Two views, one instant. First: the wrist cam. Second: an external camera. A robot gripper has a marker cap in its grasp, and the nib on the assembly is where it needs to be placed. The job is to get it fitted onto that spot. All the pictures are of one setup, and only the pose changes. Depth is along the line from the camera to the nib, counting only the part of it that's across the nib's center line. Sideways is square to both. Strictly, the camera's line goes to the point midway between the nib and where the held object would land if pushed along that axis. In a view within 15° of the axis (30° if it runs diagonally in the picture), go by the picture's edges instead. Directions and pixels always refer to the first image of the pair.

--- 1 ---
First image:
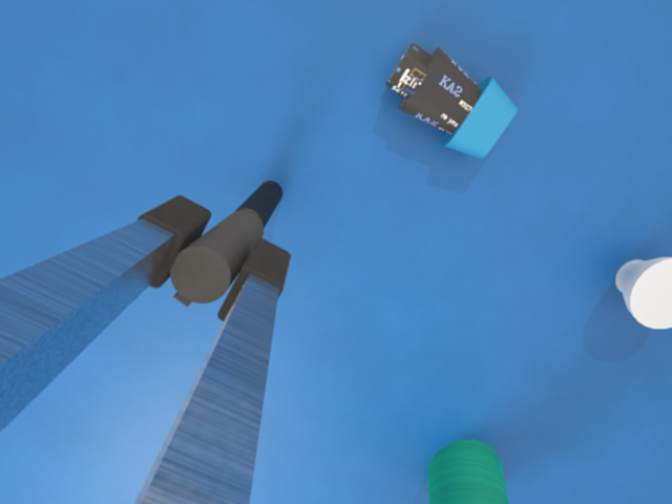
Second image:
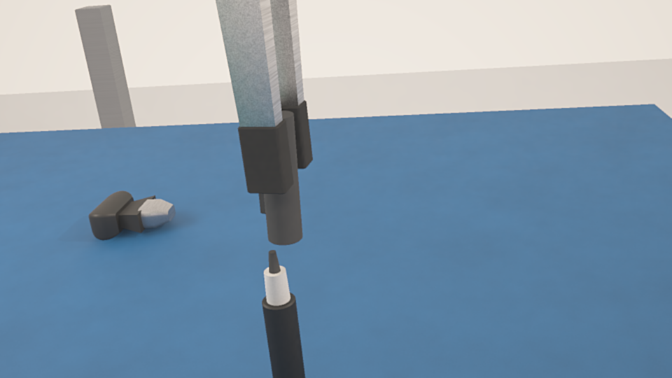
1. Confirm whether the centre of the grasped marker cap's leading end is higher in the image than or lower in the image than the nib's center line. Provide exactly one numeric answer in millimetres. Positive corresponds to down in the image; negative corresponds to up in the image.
-5.4
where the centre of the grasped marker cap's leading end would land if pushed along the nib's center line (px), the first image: (247, 225)

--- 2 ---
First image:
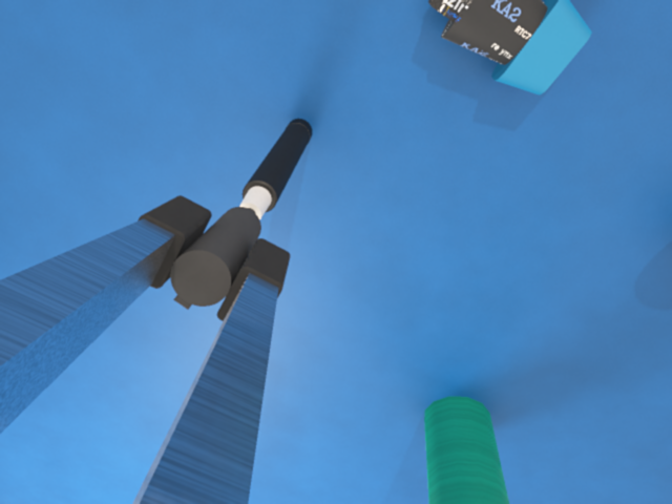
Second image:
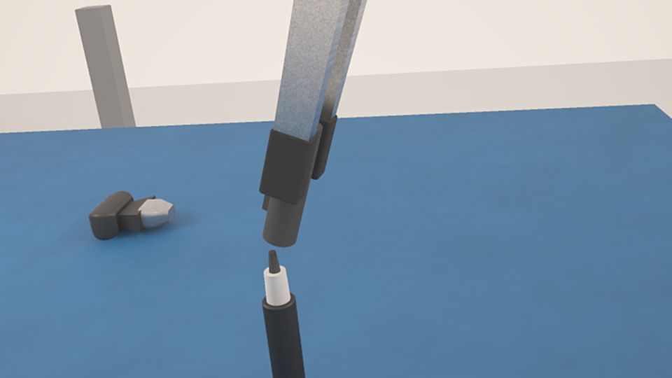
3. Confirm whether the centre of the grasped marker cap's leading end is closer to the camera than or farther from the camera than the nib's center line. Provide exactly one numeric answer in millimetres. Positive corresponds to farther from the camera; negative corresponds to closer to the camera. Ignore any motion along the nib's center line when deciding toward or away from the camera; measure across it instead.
-3.9
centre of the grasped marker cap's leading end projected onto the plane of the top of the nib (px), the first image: (246, 217)

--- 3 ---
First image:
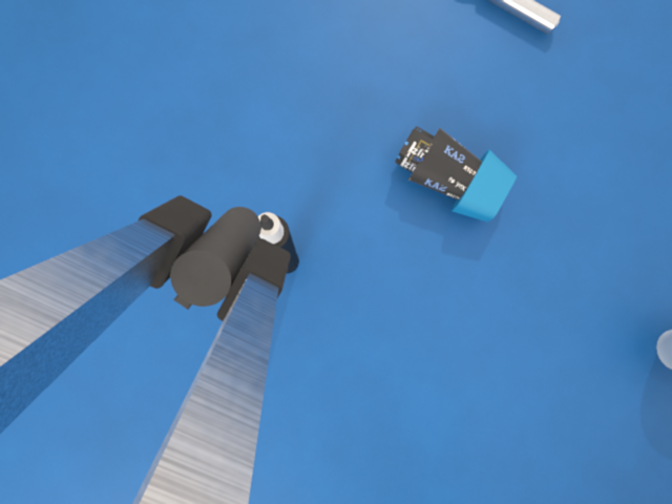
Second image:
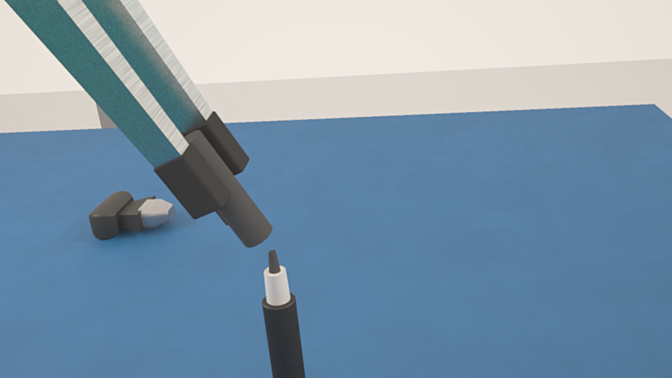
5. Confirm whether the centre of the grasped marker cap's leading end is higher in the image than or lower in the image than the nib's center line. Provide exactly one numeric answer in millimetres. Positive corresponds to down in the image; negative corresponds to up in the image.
3.9
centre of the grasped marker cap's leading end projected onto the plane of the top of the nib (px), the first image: (243, 229)
